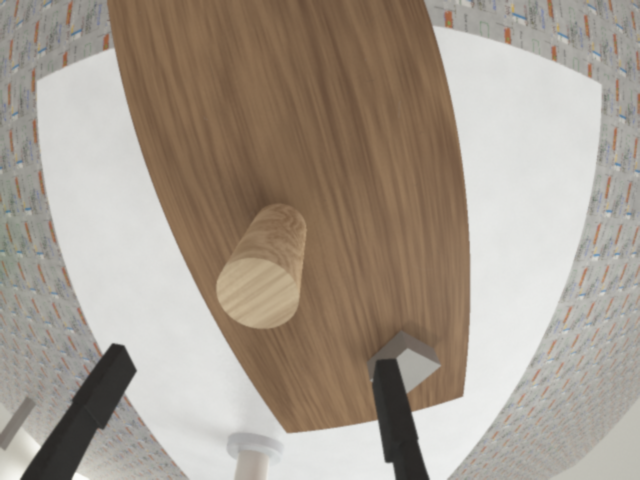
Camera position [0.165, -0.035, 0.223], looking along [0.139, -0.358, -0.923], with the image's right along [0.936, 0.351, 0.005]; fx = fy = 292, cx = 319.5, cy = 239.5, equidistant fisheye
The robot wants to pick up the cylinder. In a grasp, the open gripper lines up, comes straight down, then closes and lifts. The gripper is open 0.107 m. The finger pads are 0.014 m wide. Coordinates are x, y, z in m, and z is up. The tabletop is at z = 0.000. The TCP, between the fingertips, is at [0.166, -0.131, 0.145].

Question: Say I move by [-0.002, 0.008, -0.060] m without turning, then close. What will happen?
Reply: It's held firmly, and lifts cleanly.

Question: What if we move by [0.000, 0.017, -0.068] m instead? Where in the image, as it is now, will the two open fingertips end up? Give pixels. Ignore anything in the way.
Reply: [186, 261] and [367, 261]

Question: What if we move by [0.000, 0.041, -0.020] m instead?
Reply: [152, 266] and [410, 266]

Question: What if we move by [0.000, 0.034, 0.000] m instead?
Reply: [128, 303] and [417, 308]

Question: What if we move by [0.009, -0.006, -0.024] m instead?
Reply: [167, 341] and [377, 347]
